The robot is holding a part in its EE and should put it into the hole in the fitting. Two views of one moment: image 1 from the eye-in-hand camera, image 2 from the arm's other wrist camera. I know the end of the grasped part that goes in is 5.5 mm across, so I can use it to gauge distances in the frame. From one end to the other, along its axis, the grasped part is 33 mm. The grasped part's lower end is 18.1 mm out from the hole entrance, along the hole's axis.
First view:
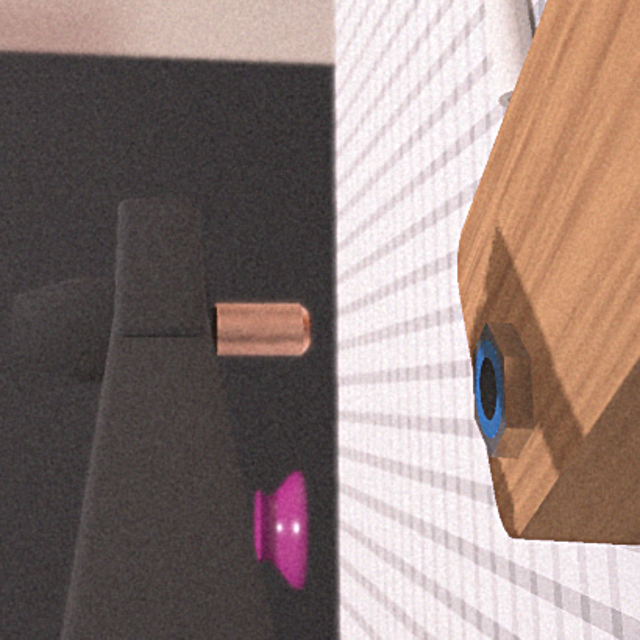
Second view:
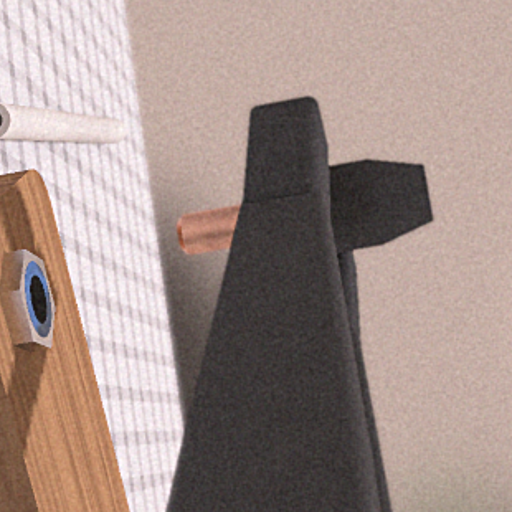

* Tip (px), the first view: x=307, y=329
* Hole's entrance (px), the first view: x=488, y=388
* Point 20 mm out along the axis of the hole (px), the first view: x=296, y=379
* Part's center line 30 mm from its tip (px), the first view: x=38, y=329
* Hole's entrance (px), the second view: x=38, y=299
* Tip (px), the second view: x=180, y=235
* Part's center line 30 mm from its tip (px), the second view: x=408, y=196
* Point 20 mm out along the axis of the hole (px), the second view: x=193, y=271
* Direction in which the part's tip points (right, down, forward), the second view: [-0.98, 0.17, 0.11]
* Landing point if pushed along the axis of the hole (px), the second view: x=46, y=259
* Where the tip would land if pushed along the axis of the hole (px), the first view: x=470, y=337
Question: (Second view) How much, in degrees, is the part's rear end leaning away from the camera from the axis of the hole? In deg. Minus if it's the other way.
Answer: -2.9
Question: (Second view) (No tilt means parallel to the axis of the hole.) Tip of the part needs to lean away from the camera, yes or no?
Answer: No
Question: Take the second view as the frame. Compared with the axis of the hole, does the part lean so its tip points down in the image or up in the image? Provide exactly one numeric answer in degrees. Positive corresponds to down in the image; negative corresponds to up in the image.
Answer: -0.4
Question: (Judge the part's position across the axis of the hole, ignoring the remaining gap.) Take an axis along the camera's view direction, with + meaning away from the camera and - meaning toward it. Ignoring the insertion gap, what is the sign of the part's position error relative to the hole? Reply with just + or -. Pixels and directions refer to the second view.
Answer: +
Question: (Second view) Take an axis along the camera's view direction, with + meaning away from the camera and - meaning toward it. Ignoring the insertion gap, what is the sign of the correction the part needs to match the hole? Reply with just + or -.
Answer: -
